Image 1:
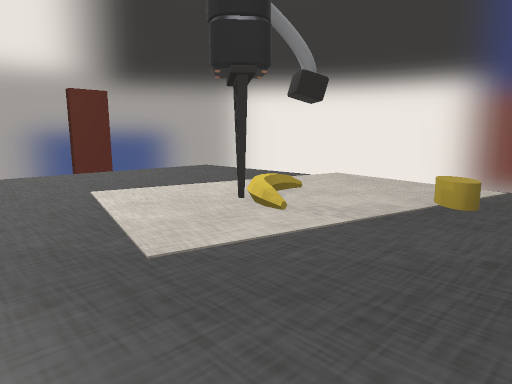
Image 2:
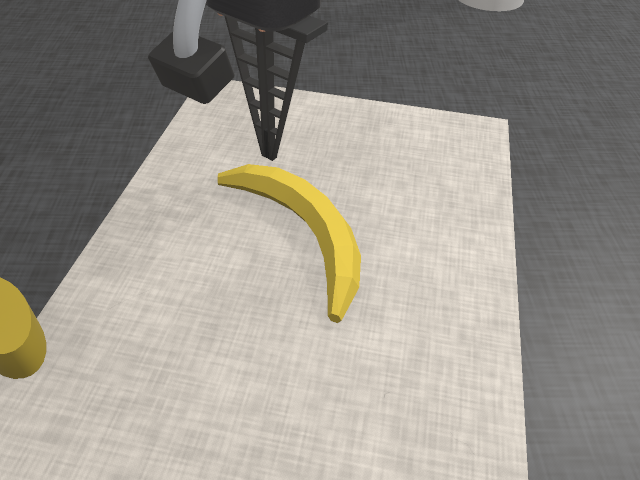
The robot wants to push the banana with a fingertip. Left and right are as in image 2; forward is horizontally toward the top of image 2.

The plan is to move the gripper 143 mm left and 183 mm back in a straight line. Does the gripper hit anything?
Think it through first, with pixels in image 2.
Path of the gripper's tip: [269, 156] to [0, 347]
Height above the table: 10 mm to 10 mm
After 15 mm, a finger hits the banana at [259, 170].
Answer: Yes
